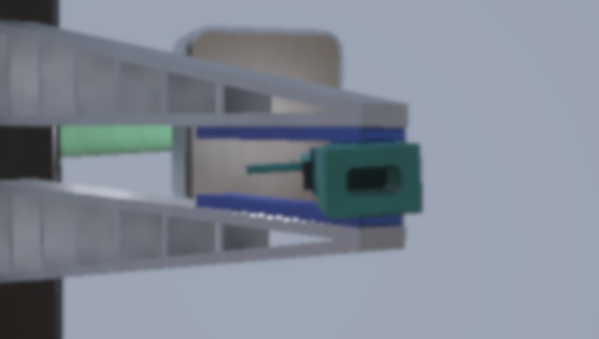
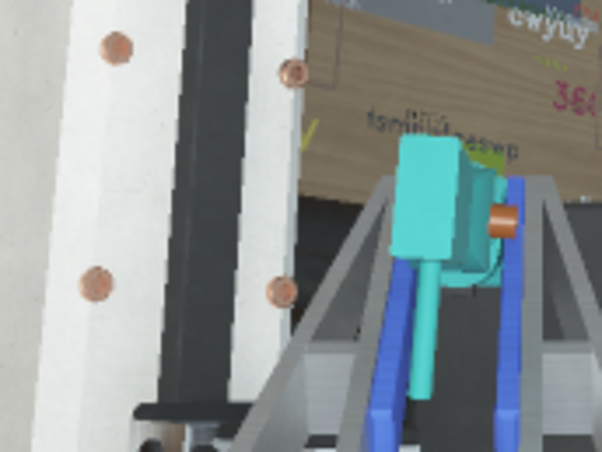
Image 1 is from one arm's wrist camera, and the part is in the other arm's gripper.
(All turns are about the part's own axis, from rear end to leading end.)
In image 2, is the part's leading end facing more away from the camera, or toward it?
Away

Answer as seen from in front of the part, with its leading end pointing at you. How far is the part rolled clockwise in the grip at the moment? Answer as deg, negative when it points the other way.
-4
